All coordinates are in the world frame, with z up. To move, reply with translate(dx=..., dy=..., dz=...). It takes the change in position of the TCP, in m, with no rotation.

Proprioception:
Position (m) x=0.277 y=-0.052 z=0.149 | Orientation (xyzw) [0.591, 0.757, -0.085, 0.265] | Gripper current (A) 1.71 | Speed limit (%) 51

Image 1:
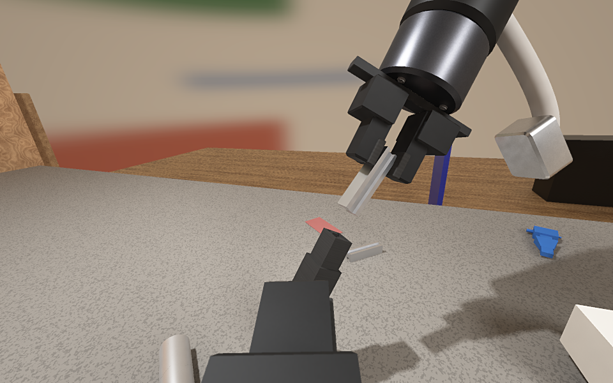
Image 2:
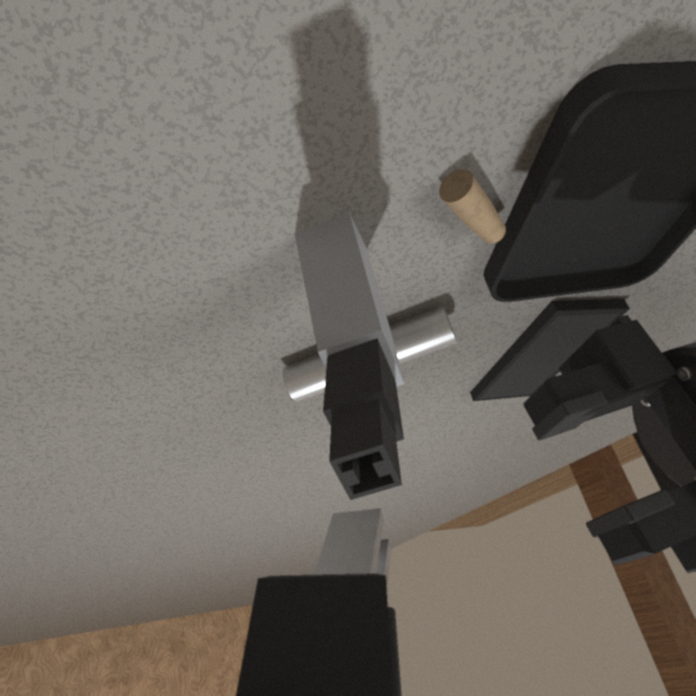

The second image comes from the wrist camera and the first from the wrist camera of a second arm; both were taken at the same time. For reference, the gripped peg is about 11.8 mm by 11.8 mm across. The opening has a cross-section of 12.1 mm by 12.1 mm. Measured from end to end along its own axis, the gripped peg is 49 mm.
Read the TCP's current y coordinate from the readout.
-0.052 m
